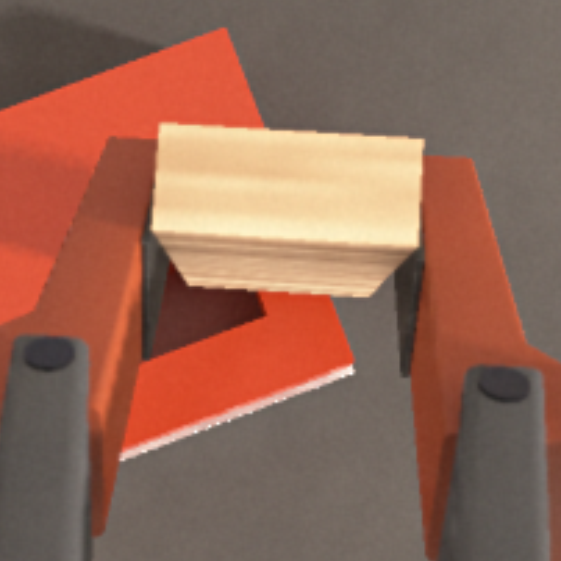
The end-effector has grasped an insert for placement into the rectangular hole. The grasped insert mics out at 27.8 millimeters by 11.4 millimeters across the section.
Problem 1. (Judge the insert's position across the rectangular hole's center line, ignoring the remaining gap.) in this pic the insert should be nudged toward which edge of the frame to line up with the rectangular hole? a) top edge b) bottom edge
b

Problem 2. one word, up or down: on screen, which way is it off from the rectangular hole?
up

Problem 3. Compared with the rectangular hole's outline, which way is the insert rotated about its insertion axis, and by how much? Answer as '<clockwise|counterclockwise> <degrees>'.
clockwise 24

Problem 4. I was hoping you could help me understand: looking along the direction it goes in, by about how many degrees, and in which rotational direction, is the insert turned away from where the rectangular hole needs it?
24° clockwise

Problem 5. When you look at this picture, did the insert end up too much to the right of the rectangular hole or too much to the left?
right

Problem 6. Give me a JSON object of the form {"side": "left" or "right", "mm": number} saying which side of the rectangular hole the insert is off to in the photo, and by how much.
{"side": "right", "mm": 19.6}

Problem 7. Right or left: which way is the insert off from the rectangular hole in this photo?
It's off to the right.
